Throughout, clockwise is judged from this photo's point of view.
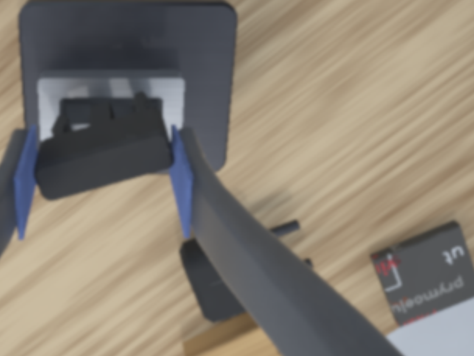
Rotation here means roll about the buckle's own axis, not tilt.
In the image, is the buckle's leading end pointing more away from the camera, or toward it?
away

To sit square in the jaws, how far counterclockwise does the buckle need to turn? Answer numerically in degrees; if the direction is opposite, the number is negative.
-17

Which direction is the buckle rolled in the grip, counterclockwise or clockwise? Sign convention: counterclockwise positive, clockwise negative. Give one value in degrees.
17
